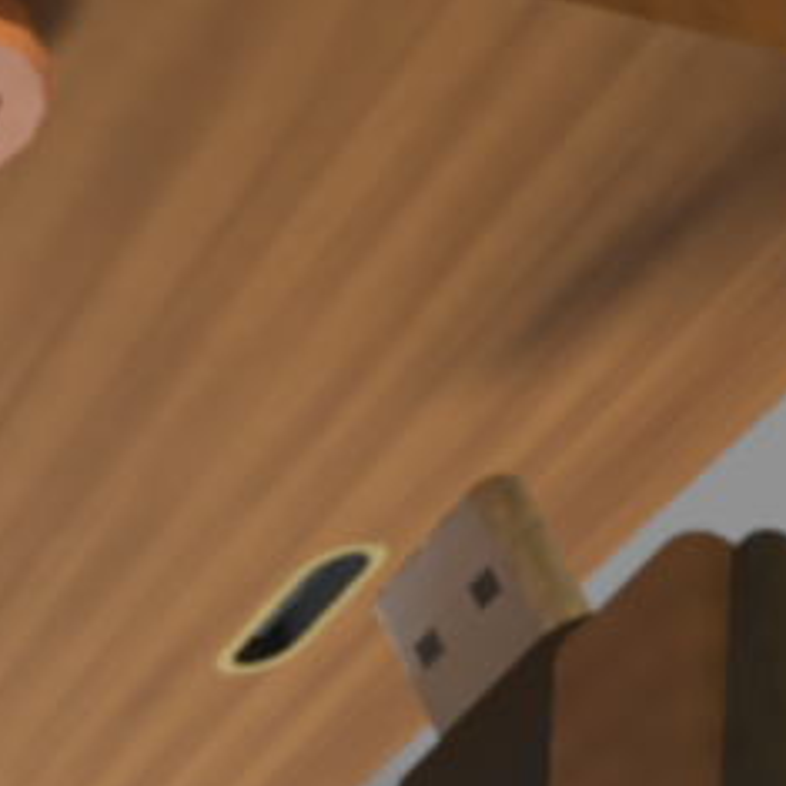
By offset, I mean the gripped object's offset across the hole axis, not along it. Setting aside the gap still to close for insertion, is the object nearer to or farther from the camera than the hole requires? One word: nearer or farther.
nearer
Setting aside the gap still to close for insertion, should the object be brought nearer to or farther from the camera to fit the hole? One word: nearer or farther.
farther
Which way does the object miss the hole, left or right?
right
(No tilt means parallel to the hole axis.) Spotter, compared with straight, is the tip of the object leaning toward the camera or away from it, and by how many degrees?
Away from the camera, 3°
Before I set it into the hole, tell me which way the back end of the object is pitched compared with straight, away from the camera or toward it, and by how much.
Toward the camera by 3°
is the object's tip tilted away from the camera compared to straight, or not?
yes
